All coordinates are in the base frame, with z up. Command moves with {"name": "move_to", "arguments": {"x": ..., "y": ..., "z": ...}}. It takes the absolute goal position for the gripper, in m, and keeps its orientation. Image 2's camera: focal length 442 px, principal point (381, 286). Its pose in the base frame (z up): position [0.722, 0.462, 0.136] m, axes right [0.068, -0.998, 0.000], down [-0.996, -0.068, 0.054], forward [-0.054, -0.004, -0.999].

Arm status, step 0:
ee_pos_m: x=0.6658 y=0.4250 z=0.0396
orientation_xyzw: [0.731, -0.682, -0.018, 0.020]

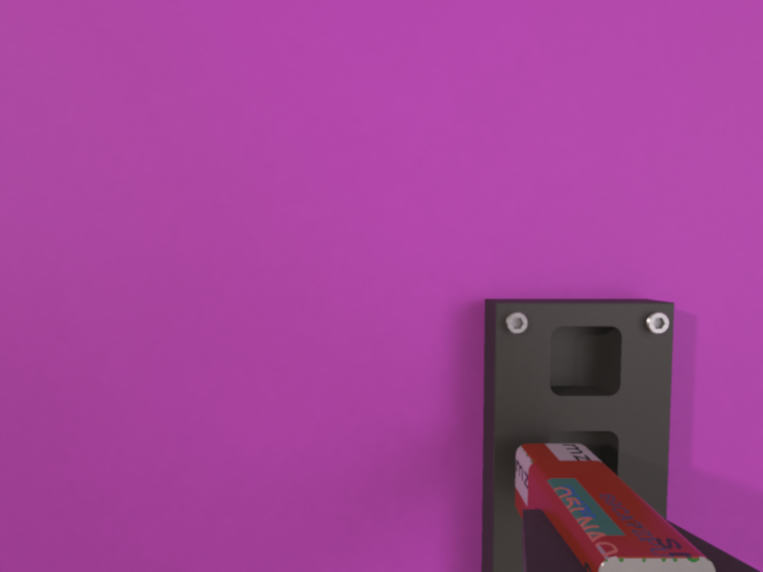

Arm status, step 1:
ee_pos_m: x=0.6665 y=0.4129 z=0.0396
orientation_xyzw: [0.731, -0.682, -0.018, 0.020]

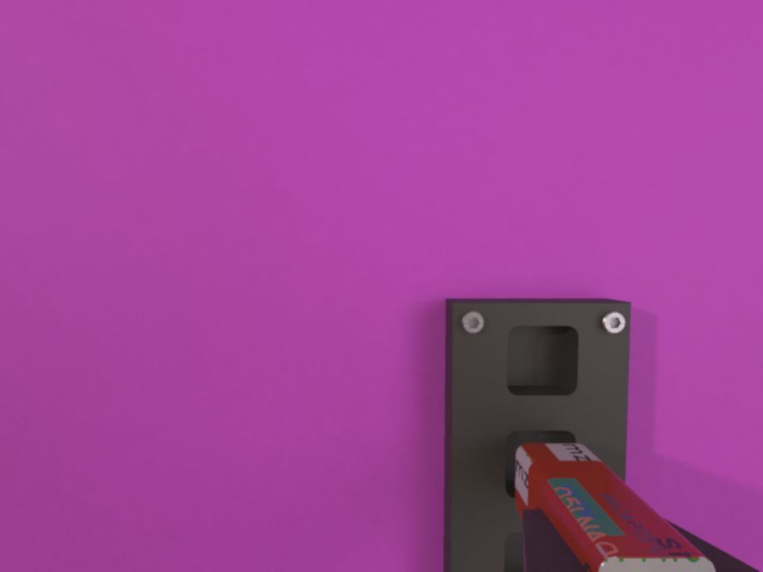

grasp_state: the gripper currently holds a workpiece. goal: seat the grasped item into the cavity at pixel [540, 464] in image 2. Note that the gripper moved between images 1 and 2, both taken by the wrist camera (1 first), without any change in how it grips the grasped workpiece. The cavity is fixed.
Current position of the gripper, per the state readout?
x=0.6665 y=0.4129 z=0.0396
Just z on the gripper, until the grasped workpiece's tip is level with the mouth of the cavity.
{"name": "move_to", "arguments": {"x": 0.6665, "y": 0.4129, "z": 0.0317}}
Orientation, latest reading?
[0.731, -0.682, -0.018, 0.020]
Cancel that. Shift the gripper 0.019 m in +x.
{"name": "move_to", "arguments": {"x": 0.6855, "y": 0.4129, "z": 0.0396}}
